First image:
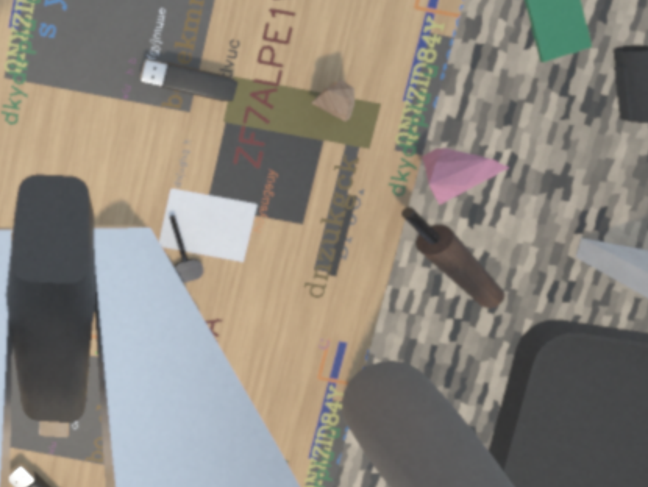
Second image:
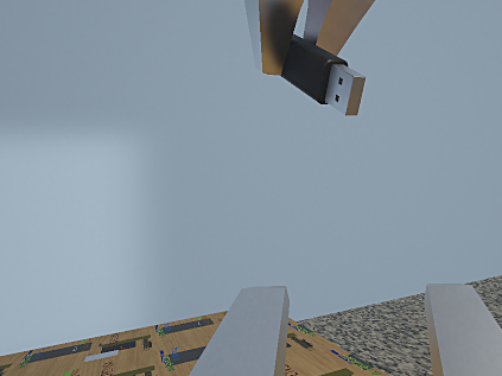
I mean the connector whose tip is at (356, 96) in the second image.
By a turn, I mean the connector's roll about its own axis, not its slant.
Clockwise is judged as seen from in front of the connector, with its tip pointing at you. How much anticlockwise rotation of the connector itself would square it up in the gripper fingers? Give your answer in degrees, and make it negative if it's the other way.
-4

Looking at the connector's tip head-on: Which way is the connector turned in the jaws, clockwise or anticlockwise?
Anticlockwise
